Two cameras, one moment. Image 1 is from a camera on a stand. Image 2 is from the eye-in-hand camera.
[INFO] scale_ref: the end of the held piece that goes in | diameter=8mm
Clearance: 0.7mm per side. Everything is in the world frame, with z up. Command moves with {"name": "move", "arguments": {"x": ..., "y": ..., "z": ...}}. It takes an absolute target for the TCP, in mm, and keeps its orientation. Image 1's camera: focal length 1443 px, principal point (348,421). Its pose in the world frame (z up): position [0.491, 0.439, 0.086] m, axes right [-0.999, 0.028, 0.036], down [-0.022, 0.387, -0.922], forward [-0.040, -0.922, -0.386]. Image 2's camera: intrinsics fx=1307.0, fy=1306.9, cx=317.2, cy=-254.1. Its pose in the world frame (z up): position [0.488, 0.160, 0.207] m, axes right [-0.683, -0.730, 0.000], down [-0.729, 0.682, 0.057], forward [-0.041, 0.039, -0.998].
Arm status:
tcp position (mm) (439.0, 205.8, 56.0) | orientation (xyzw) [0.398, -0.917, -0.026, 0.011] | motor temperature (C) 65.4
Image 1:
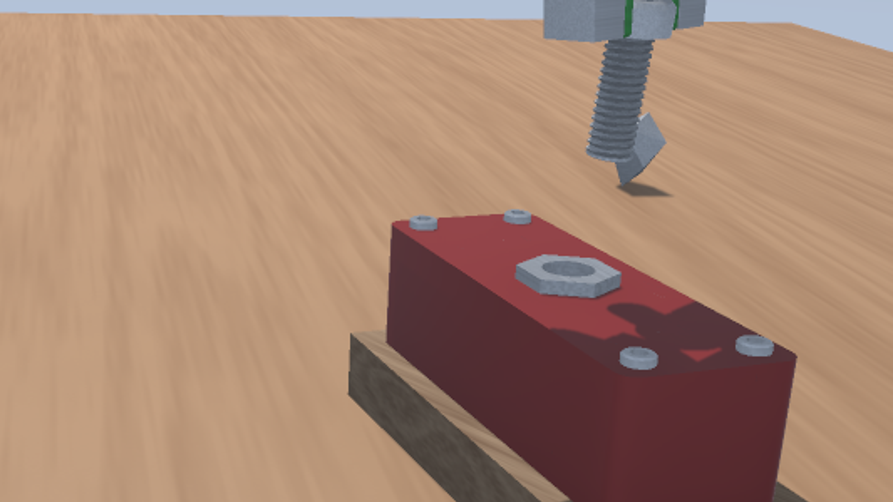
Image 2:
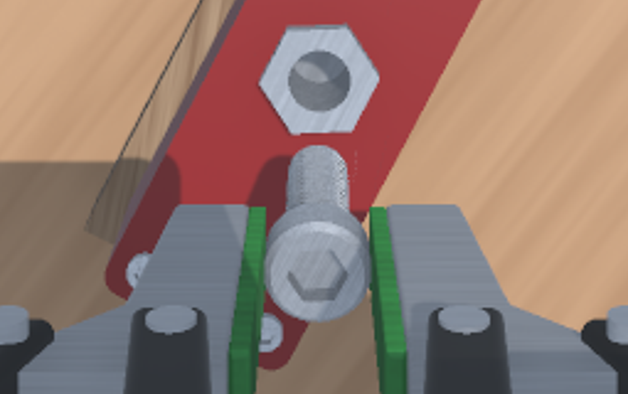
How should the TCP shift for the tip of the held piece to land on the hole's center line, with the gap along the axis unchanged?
{"name": "move", "arguments": {"x": 442.9, "y": 201.7, "z": 56.0}}
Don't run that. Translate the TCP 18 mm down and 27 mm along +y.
{"name": "move", "arguments": {"x": 439.0, "y": 232.8, "z": 38.0}}
